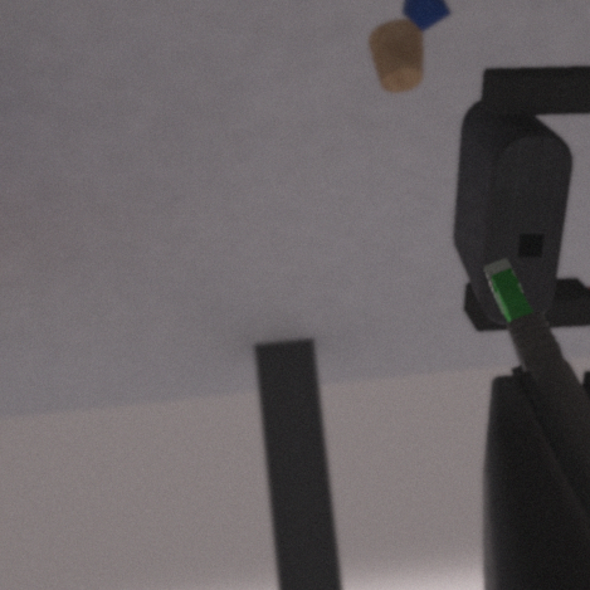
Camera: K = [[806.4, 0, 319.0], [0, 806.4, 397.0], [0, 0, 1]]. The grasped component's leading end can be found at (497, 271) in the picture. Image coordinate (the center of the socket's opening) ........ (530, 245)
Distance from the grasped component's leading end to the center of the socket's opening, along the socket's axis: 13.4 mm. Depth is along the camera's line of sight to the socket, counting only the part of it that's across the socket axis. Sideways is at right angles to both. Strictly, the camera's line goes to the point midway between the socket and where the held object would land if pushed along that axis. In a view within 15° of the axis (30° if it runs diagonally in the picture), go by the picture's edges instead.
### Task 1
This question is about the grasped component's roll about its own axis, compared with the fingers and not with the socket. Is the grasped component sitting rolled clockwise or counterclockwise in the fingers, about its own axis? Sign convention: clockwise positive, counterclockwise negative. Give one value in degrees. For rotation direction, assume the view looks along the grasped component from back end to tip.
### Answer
-22.9
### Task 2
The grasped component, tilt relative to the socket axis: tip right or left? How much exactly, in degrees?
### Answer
right, 0.8 degrees
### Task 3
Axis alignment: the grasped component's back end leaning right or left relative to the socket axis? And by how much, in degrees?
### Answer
left, 0.8 degrees
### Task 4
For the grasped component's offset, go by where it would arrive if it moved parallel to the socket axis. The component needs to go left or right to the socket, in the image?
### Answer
Right
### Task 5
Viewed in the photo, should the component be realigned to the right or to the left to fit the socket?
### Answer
Right
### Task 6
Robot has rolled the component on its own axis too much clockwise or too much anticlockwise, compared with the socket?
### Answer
anticlockwise
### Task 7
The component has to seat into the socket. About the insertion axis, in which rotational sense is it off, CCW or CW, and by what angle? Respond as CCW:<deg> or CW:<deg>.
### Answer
CCW:22.9
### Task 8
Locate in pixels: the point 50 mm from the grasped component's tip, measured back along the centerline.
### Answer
(569, 419)
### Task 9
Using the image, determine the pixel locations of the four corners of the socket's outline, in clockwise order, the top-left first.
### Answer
(520, 234), (544, 233), (541, 256), (517, 257)
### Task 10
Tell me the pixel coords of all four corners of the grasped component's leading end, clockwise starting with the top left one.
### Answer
(484, 266), (504, 258), (510, 276), (491, 284)
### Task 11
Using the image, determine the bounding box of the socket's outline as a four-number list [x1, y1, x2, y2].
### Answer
[517, 233, 544, 257]
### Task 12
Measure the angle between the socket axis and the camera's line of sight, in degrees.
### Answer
23.7 degrees
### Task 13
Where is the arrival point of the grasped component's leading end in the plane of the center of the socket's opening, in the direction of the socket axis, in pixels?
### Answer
(484, 246)
